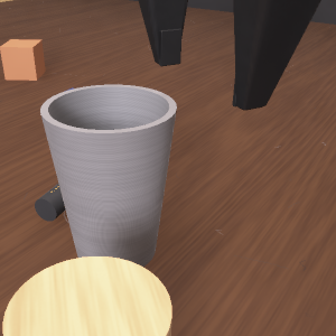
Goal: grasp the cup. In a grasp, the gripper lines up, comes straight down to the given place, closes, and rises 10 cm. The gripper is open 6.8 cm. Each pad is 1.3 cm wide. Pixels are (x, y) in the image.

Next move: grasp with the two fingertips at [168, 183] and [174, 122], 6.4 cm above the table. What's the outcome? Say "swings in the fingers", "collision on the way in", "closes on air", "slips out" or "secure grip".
slips out
